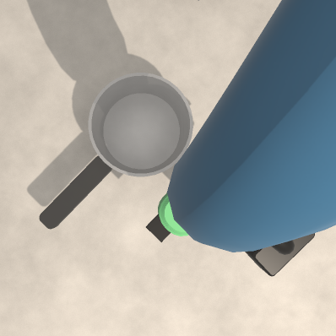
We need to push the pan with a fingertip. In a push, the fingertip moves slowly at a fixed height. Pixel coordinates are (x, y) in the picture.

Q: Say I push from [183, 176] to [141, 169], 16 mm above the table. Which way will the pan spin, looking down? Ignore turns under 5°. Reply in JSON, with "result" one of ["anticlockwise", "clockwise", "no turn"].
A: {"result": "clockwise"}

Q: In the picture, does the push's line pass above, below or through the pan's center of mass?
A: Below it

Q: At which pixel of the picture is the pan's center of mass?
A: [137, 132]

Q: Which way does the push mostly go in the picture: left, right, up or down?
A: left
